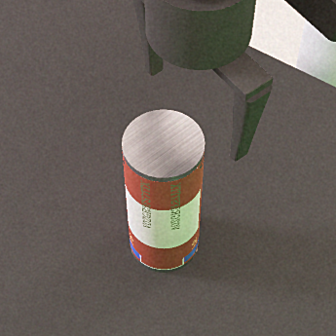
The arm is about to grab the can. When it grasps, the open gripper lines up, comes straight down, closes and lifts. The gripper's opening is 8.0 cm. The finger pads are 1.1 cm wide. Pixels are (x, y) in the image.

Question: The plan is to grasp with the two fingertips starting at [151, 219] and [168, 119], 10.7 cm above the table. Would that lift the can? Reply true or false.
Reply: true
